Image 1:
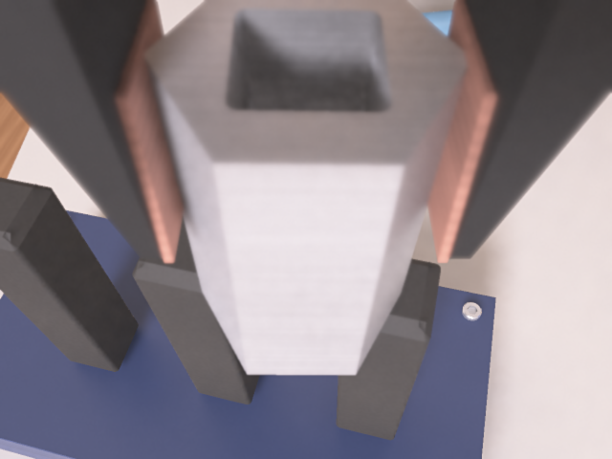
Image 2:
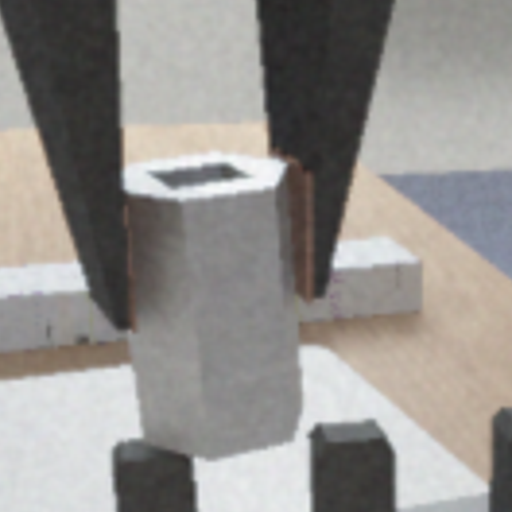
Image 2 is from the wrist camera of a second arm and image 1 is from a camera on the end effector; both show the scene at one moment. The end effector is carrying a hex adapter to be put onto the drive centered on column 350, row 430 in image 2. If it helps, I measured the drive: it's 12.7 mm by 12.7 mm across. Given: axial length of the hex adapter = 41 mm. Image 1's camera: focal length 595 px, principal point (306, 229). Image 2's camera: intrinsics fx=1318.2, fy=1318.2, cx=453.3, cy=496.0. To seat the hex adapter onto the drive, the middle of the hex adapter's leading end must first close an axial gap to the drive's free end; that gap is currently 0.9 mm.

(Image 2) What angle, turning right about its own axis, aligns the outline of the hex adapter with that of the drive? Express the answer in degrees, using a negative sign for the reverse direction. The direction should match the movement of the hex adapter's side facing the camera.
-14
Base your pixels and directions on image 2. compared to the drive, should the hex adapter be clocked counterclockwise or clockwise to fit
clockwise
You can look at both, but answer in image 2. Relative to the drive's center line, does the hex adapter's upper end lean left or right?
left
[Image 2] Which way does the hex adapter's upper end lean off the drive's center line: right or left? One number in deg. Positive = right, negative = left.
-2
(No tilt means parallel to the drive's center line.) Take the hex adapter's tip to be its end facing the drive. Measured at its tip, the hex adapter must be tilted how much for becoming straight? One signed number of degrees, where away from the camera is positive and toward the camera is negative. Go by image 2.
-3°
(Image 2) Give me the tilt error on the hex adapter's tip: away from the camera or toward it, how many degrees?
Away from the camera, 3°
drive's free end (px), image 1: (182, 243)
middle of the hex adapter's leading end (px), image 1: (301, 293)
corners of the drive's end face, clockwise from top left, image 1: (163, 208), (226, 221), (203, 280), (136, 265)
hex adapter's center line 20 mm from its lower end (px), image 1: (304, 206)
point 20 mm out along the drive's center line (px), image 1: (149, 156)
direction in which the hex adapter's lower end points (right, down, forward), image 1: [-0.02, 0.58, 0.82]
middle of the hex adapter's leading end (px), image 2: (226, 425)
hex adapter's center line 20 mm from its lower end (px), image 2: (213, 307)
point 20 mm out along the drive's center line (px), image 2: (348, 311)
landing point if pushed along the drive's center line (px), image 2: (226, 430)
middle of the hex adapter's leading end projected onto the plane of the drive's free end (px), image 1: (301, 296)
